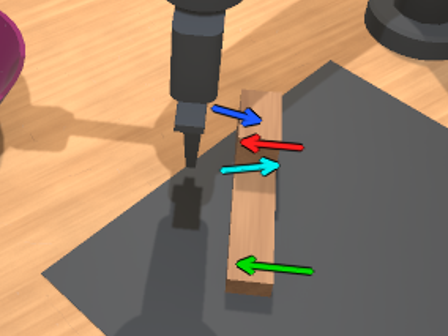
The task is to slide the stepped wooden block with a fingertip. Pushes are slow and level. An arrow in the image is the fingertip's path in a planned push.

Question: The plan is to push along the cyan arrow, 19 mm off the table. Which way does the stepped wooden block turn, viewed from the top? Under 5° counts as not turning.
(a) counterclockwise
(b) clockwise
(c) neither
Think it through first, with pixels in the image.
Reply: The push goes from [223, 170] to [275, 165].
In the image, it goes mostly right.
The center of mass is at [255, 171].
The push's line passes through the center of mass.
Pushing right, through the center of mass, slides it with almost no turn.
Answer: c
